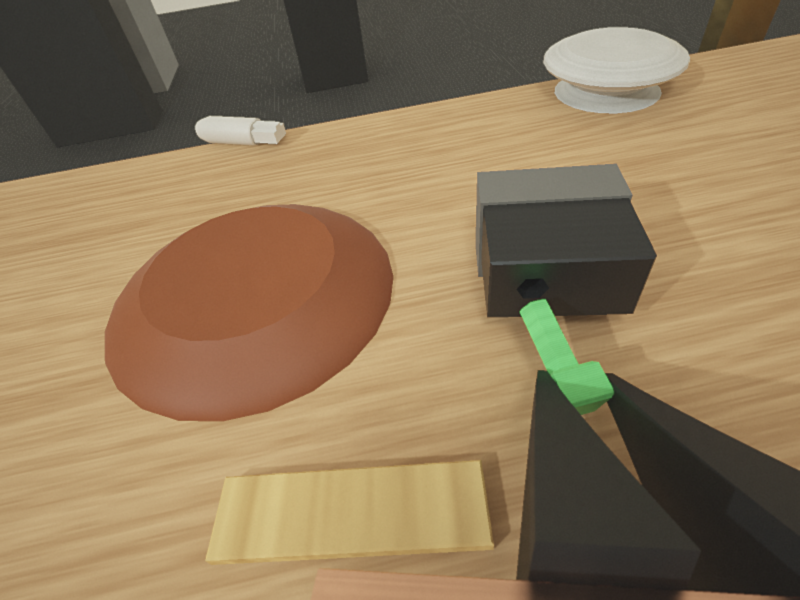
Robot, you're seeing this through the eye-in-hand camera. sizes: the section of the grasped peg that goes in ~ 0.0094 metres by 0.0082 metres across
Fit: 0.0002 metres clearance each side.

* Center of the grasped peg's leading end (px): [533, 306]
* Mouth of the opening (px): [532, 288]
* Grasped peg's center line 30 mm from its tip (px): [579, 400]
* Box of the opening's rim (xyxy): [517, 278, 548, 298]
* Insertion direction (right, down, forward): [0.05, -0.73, 0.68]
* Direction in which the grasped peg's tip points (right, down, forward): [-0.26, -0.83, 0.50]
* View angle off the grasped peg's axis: 67 deg
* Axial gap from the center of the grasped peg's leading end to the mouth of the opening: 4.7 mm
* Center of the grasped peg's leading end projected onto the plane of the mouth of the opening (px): [531, 295]
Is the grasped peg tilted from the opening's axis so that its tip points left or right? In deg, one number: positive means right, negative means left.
-13
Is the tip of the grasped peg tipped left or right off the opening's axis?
Left
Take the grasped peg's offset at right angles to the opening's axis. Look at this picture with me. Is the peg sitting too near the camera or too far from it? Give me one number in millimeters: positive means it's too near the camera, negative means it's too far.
-2.9 mm
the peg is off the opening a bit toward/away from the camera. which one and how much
away, 2.9 mm
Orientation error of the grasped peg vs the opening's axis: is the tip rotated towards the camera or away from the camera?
Towards
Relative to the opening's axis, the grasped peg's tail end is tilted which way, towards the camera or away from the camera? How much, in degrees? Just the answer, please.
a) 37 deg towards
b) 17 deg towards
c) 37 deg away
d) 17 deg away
d
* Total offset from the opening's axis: 3.0 mm
